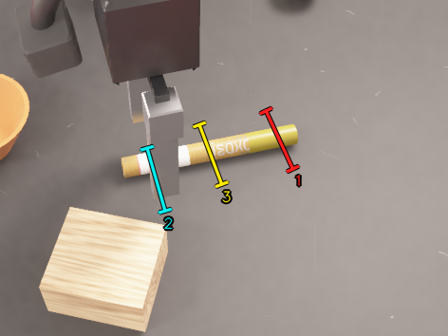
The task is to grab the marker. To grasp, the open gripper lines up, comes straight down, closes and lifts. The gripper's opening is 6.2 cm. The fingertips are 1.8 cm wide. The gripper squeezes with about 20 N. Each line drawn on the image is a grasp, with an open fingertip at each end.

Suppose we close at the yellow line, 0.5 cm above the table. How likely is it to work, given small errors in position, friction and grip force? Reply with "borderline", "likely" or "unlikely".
likely
